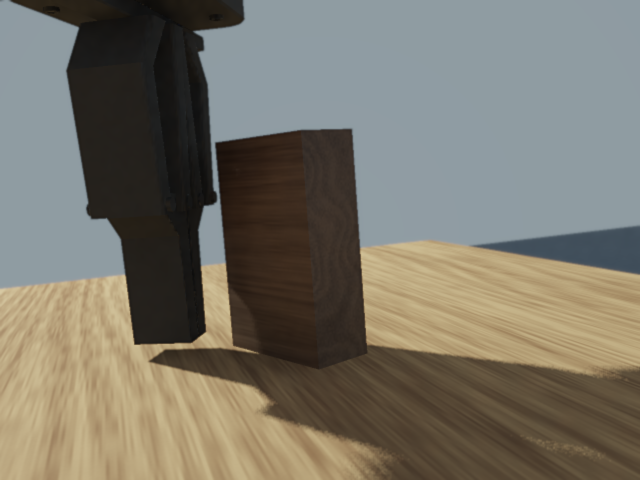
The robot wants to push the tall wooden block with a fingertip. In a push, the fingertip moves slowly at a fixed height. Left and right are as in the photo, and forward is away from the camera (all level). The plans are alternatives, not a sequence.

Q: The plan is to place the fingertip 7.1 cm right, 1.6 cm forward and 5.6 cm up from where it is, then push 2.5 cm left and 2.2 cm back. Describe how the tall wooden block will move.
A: It starts to tip over.

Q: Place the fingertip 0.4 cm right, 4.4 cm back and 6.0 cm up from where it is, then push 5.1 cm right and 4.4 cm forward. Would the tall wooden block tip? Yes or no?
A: Yes

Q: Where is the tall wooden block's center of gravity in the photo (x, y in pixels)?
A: [288, 244]
